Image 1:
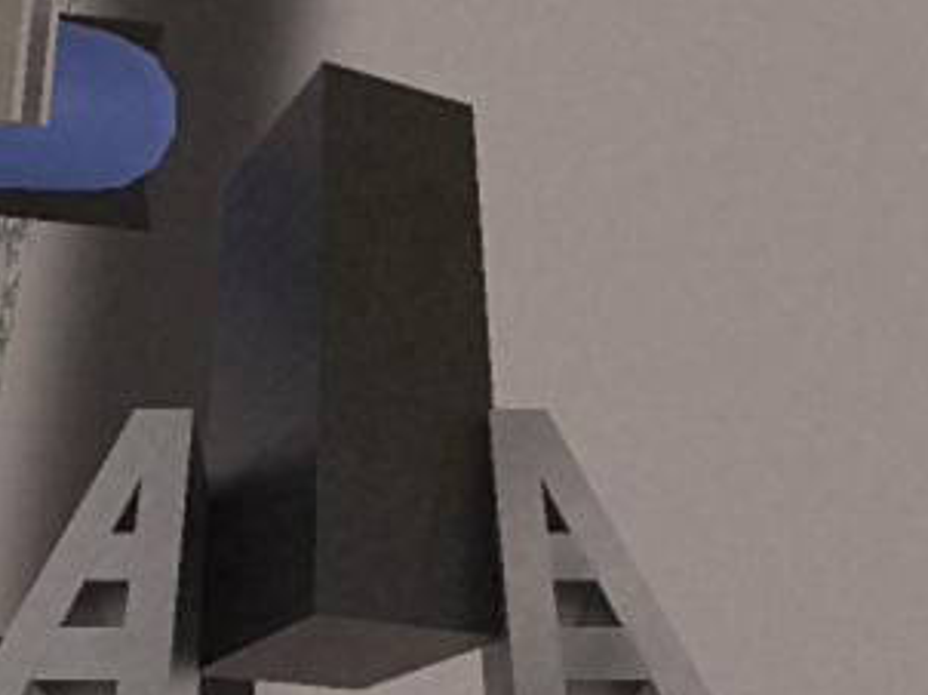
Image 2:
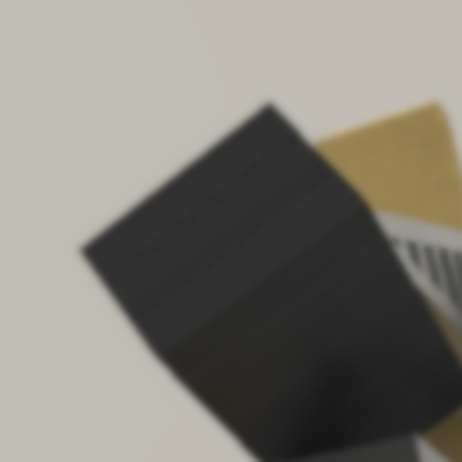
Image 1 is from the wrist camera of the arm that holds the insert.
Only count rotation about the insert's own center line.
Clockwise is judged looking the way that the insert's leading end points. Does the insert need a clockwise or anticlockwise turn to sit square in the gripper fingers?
anticlockwise
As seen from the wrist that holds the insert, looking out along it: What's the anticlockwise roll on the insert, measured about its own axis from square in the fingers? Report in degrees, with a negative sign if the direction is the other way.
-26
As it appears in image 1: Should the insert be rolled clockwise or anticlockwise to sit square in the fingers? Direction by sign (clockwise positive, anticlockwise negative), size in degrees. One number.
-26
